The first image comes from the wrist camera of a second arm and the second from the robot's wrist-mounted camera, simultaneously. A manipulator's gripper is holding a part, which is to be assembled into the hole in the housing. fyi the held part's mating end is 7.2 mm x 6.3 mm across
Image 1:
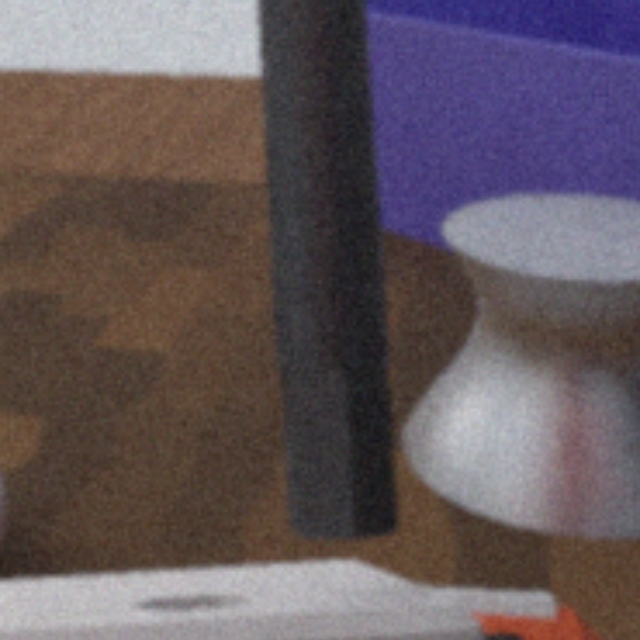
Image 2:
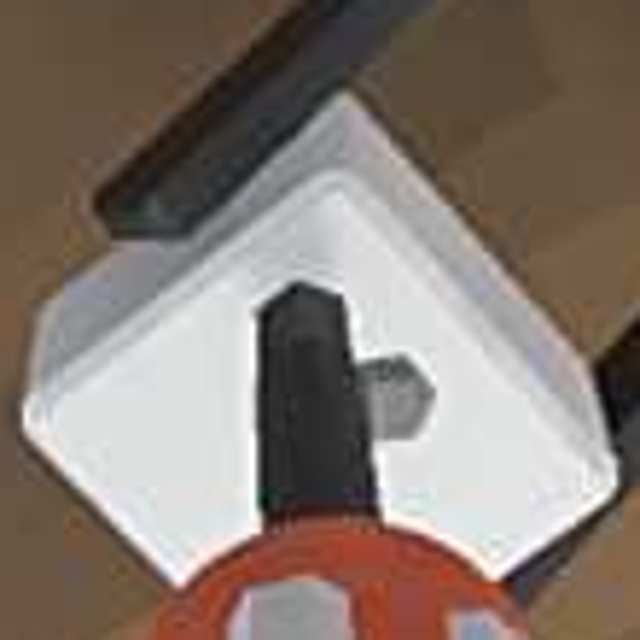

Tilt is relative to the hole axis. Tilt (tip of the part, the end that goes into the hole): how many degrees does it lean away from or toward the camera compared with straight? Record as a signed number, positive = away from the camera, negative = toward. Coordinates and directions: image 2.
2°

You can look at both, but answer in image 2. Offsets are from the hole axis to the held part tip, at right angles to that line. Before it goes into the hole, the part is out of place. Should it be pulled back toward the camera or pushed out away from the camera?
Pushed out

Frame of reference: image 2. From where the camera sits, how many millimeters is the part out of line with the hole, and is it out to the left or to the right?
5 mm, to the left

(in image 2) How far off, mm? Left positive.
5 mm
